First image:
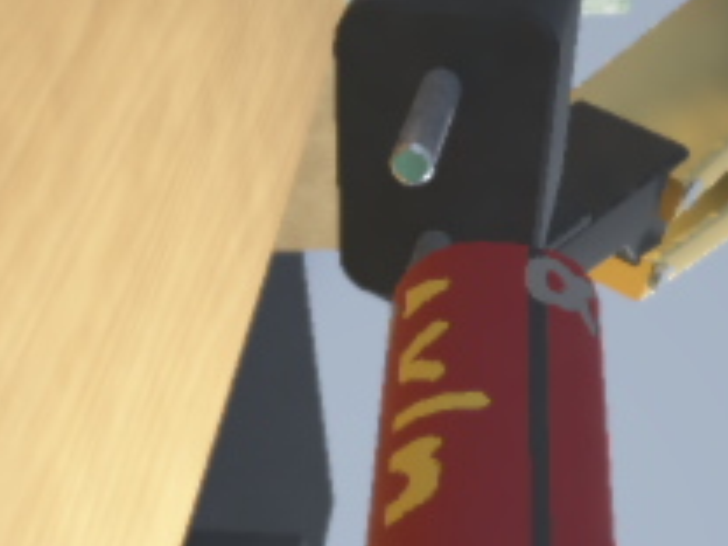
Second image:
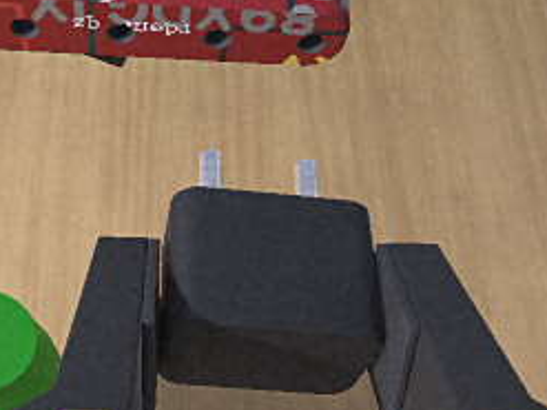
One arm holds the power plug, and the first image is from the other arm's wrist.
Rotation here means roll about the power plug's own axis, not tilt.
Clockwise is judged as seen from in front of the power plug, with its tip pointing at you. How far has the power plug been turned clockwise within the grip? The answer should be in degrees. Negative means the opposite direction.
-7
